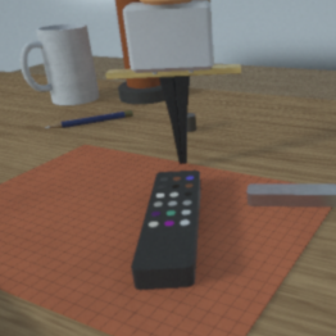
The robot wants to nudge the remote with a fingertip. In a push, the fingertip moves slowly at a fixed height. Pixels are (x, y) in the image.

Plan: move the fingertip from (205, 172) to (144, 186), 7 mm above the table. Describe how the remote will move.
It slides, and turns counterclockwise by about 15° (seen from above).

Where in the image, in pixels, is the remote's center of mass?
(172, 219)

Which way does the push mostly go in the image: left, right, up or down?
left
